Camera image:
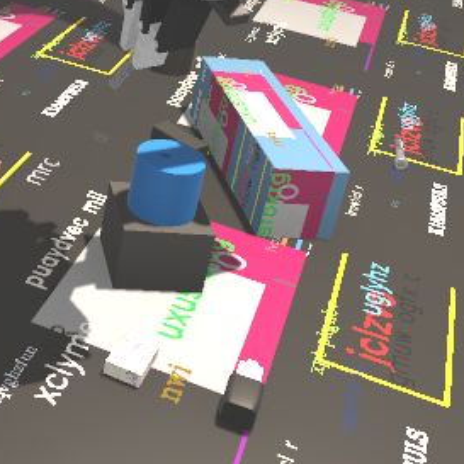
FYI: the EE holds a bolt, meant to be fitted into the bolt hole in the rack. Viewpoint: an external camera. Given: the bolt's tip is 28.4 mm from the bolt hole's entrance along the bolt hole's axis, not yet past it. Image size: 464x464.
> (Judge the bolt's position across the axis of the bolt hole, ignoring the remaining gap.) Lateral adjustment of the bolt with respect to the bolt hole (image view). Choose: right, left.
Right
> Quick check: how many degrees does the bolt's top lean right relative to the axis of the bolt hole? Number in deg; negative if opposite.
28
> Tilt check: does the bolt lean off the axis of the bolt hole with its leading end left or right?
Left
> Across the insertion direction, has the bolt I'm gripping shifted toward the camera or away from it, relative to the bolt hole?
It has shifted away from the camera.
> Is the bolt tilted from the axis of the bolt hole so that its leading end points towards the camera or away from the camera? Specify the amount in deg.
Unclear from this view: somewhere between 25° towards and 4° away. I'd look again from closer, or from another side.
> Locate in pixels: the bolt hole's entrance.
(166, 153)
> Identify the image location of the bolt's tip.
(112, 85)
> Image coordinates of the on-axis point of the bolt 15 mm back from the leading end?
(129, 65)
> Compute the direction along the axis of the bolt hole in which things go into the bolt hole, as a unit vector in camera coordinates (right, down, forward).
[-0.13, 0.90, 0.41]
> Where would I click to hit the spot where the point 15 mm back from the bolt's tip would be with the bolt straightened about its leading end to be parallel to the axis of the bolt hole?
(117, 60)
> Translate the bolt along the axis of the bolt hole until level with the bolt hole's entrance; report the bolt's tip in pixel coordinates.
(104, 131)
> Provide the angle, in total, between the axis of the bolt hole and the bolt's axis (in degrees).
28°
